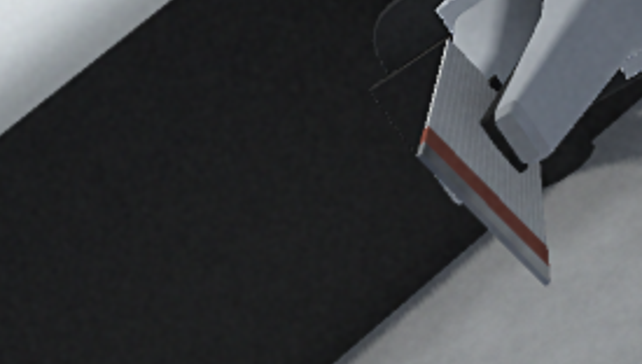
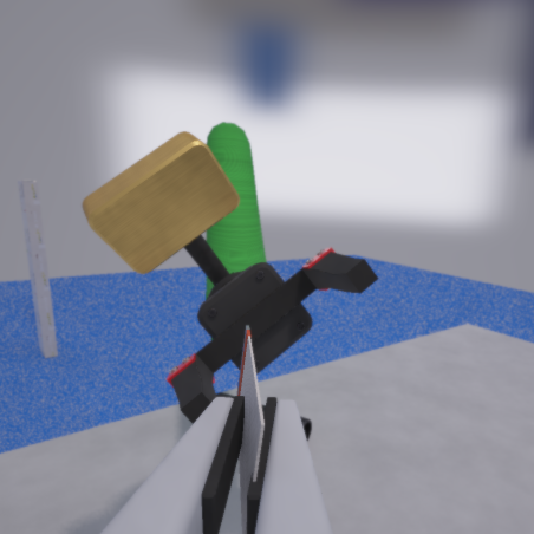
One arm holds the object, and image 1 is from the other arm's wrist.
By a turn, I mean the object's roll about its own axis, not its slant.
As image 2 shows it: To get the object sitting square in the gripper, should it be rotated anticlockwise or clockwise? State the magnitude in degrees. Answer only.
7° anticlockwise

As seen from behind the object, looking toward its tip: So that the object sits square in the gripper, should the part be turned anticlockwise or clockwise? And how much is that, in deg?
7° anticlockwise

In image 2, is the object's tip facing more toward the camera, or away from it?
Away

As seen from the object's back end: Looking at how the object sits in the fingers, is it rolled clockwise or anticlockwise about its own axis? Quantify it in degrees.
7° clockwise
